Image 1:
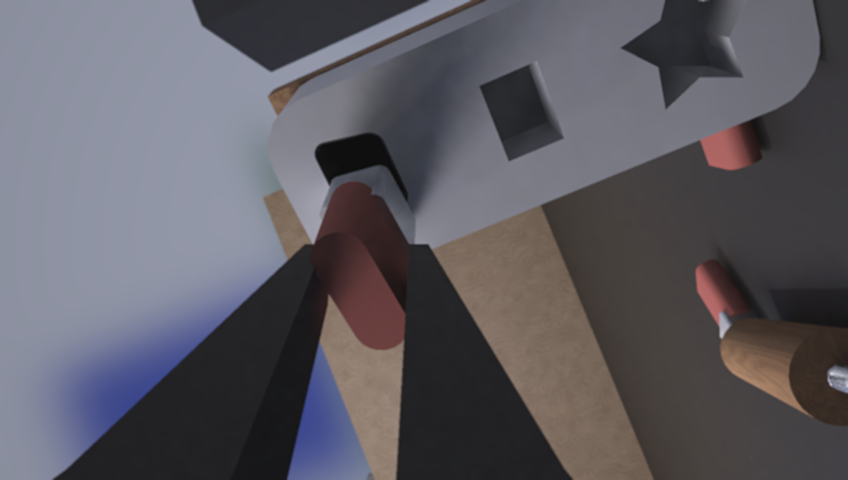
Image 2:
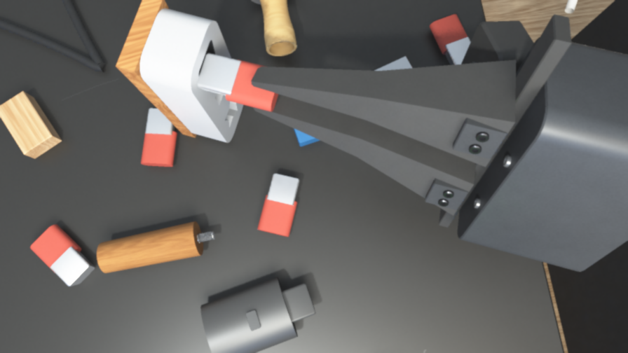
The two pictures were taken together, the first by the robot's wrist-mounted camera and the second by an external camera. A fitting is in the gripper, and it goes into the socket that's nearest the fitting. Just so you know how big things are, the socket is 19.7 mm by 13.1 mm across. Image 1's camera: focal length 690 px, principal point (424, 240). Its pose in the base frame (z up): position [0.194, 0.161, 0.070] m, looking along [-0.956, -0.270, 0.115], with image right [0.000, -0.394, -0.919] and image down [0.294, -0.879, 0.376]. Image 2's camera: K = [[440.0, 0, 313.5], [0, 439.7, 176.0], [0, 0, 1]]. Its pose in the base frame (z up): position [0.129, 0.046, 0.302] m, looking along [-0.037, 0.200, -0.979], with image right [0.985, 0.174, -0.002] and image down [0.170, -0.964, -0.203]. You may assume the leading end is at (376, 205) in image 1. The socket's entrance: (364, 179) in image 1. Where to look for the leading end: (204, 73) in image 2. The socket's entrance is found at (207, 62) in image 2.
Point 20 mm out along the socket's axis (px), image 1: (359, 214)
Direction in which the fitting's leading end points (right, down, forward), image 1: [0.00, -0.40, 0.92]
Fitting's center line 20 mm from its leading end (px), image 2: (241, 82)
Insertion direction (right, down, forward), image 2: [-0.96, -0.27, 0.06]
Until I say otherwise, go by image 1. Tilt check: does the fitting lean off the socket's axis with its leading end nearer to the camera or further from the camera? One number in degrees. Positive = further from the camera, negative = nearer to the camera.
-1
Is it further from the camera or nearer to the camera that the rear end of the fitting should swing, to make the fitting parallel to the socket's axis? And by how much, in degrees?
Nearer, 1 degree
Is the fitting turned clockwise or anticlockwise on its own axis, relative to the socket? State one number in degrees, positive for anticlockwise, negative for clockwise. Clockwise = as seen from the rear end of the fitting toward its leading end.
4
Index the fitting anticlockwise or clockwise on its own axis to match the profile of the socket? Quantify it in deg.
Clockwise, 4 degrees
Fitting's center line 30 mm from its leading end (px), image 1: (365, 268)
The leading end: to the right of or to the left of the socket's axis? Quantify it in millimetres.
Right, 3.1 mm
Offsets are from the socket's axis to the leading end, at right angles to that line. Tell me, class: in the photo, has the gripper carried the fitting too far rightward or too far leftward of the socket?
It has carried it too far rightward.
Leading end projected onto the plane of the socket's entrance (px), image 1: (376, 204)
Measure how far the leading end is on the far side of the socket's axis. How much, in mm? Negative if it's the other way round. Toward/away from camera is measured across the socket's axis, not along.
5.0
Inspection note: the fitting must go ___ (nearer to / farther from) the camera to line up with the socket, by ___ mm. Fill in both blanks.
Nearer to, 5.0 mm
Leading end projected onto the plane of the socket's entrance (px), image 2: (204, 73)
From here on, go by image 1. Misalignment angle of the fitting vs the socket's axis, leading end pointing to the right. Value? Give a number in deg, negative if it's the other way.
2
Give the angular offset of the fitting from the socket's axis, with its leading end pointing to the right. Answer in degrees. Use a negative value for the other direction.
2
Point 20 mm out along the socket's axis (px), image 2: (244, 72)
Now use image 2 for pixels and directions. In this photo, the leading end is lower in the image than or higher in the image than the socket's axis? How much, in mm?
Lower, 5.5 mm
